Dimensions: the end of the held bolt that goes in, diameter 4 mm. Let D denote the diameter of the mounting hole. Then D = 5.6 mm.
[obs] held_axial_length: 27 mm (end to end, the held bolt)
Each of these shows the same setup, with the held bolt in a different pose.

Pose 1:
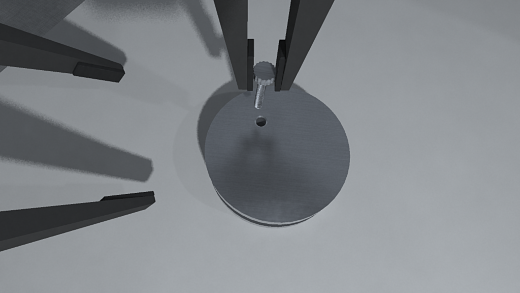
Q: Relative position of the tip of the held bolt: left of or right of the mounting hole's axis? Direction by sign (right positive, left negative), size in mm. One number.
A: -2.3
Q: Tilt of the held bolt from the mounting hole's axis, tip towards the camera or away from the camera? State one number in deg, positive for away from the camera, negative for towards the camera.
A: -2
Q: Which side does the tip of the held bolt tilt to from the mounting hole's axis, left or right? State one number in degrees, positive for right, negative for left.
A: -4
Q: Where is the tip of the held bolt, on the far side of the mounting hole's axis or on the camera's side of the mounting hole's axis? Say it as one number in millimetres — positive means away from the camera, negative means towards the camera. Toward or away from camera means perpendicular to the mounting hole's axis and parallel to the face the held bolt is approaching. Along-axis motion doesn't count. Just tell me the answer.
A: +0.7
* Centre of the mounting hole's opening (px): (261, 121)
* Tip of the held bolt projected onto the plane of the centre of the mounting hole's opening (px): (256, 119)

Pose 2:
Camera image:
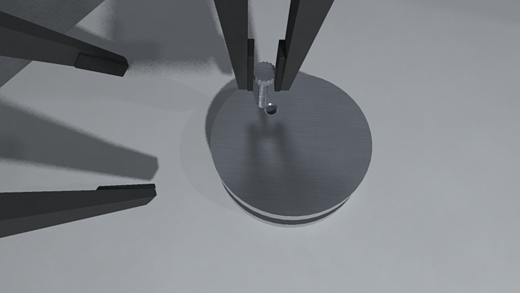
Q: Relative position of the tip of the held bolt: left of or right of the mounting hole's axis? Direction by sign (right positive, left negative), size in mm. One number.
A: -4.6
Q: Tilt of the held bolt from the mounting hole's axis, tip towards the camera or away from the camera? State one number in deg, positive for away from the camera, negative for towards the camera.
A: +5
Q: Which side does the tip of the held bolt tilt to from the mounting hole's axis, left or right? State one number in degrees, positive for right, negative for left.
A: -4
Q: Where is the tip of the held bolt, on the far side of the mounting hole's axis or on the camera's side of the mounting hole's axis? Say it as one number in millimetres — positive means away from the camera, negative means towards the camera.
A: +1.6
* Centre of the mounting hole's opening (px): (271, 109)
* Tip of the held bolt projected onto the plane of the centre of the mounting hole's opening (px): (261, 106)

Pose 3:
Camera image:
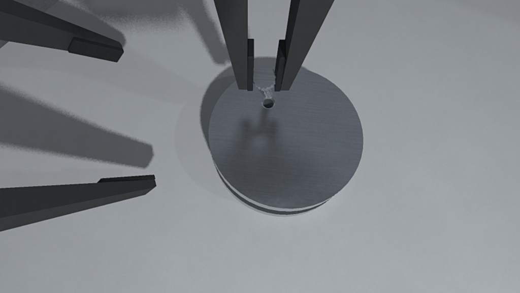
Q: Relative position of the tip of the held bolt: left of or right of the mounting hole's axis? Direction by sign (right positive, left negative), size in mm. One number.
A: -0.3
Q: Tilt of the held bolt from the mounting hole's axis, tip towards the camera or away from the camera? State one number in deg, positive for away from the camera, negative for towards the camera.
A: +16
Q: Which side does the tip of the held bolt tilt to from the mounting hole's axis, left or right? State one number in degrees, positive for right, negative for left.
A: +6
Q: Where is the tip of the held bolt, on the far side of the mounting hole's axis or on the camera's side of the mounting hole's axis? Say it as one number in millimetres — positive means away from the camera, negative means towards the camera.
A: +1.9
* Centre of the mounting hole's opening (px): (268, 102)
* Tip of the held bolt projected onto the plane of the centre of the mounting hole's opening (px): (268, 99)

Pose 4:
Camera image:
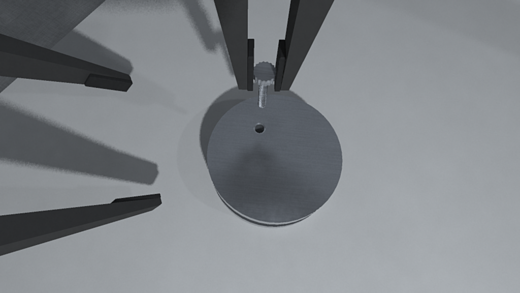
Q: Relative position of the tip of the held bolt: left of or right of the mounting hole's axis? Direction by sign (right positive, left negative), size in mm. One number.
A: 0.0
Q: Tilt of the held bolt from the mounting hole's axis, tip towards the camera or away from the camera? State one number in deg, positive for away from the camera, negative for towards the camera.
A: 0
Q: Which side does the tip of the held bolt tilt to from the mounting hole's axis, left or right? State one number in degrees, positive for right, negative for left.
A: 0
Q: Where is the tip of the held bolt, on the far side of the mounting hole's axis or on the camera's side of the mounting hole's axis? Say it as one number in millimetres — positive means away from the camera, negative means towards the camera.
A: 0.0
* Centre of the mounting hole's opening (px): (259, 128)
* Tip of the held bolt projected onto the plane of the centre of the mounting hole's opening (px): (259, 128)

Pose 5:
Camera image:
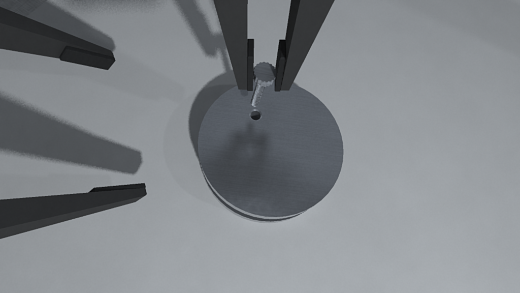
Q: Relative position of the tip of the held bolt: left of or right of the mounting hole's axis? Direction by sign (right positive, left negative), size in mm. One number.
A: -1.8
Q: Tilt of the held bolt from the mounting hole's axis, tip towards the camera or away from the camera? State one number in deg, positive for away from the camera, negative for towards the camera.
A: 0
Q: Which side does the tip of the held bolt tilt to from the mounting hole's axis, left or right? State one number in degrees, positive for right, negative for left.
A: -4
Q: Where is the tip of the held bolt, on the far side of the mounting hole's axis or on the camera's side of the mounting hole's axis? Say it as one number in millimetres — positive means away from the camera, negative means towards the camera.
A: -0.5
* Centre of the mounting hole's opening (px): (255, 114)
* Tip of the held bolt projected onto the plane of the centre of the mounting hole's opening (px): (252, 115)

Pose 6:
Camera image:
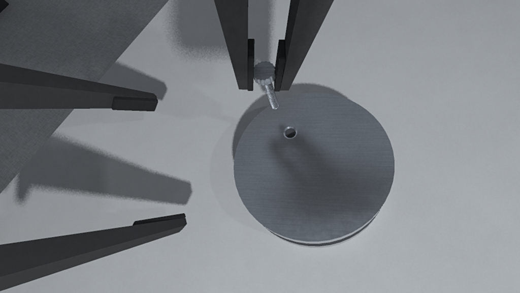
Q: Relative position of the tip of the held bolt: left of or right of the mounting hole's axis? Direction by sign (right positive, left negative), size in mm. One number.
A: -3.4
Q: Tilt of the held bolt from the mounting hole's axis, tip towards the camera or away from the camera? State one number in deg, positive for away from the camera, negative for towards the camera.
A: 0
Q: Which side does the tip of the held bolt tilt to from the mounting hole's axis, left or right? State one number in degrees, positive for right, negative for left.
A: 0
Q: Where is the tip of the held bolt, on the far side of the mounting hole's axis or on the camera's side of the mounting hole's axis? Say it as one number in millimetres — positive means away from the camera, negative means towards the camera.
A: +10.6
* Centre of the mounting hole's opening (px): (290, 132)
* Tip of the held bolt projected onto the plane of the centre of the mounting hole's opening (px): (278, 117)

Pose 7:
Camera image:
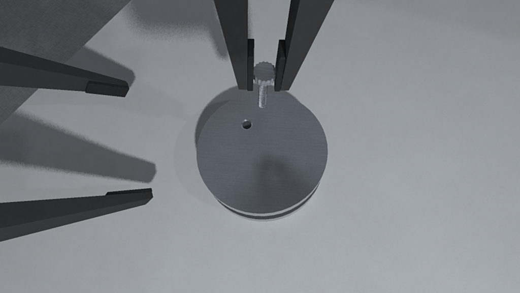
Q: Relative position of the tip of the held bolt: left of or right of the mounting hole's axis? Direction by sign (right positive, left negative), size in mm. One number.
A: +9.6
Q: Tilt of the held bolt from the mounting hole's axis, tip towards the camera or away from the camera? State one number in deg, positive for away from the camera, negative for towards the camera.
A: +3
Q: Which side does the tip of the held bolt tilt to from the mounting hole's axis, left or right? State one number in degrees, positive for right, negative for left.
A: -5
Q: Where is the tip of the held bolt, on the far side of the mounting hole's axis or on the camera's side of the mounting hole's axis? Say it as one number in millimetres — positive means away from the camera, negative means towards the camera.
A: -7.7
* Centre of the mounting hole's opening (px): (246, 124)
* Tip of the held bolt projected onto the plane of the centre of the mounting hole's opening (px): (264, 133)
